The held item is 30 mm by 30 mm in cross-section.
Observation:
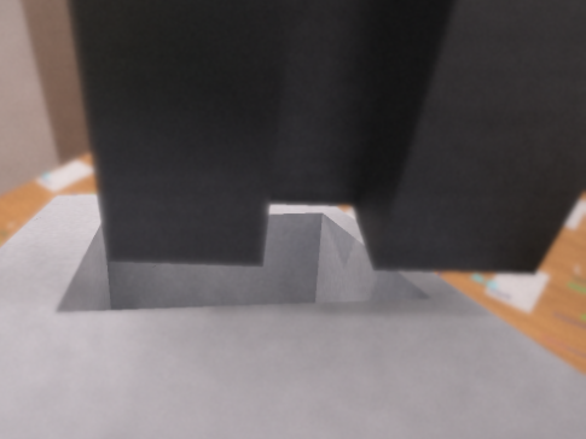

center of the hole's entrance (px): (226, 248)
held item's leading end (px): (296, 168)
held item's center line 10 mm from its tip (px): (313, 55)
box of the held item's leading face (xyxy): [107, 105, 535, 275]
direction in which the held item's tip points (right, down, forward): [0.00, 0.76, 0.65]
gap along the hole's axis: 9.5 mm
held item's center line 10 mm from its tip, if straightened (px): (303, 50)
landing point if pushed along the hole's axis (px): (291, 263)
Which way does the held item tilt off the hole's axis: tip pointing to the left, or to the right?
left
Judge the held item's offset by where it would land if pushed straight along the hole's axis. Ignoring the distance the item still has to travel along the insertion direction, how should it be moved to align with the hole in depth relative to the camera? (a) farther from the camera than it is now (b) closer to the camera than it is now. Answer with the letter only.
a
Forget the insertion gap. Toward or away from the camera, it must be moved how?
Away from the camera
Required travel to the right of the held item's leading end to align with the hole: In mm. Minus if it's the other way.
-6.9
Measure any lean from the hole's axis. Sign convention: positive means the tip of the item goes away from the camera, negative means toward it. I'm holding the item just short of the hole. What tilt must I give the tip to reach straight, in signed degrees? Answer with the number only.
-19
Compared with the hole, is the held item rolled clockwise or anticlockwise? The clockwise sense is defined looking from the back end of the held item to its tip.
clockwise
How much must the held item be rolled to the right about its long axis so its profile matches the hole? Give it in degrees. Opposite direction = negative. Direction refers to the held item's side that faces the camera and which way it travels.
6
